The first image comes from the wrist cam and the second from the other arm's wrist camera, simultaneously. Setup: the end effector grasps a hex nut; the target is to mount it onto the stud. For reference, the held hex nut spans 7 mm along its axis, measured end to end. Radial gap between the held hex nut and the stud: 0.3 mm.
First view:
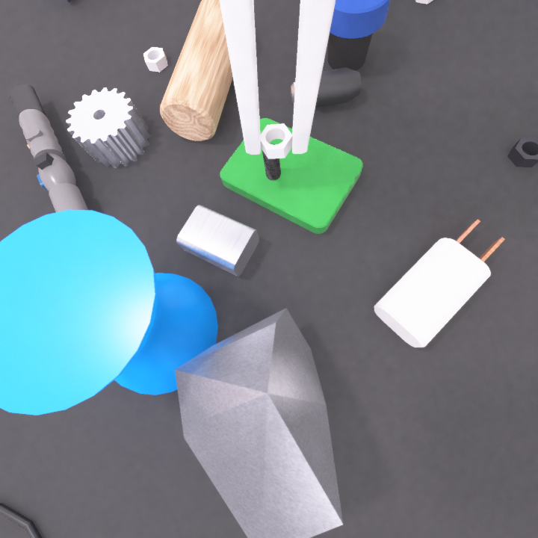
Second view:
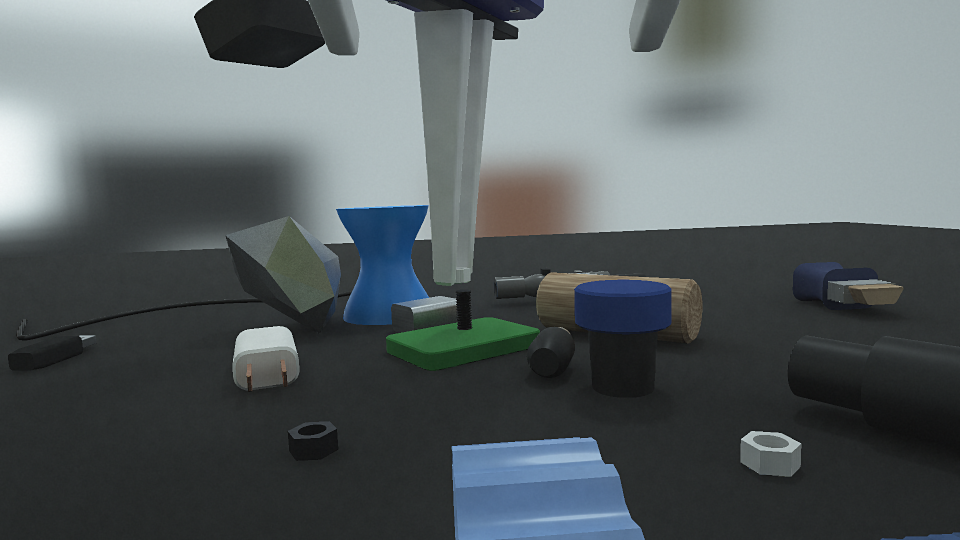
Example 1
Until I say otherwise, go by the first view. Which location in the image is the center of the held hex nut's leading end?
[277, 146]
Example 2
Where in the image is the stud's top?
[270, 150]
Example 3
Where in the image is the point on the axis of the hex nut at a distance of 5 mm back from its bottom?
[275, 139]
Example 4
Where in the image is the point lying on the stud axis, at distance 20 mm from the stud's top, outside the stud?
[266, 117]
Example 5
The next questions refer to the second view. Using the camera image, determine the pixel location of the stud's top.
[463, 290]
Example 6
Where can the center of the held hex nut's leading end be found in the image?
[455, 282]
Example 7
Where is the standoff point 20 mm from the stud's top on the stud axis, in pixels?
[461, 251]
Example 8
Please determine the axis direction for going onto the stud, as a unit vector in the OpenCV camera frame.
[0.04, 0.99, 0.13]
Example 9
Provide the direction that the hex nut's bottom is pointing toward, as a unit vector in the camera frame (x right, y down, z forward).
[0.03, 1.00, 0.09]
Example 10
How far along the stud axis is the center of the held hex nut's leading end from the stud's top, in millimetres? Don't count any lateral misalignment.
4.8 mm
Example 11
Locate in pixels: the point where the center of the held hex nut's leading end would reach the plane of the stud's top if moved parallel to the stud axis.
[456, 291]
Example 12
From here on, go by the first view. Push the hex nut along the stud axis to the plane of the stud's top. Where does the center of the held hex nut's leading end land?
[277, 153]
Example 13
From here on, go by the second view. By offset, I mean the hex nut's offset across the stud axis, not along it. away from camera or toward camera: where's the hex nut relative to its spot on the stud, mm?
toward camera, 2.2 mm
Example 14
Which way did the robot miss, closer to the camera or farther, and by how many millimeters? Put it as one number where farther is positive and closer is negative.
-2.2 mm
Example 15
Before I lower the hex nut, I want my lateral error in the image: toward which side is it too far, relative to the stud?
The left.
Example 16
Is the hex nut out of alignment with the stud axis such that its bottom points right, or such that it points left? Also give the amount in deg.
Left, 1°
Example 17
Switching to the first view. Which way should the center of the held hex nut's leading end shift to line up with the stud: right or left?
Left
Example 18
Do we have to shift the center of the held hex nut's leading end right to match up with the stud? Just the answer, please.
No
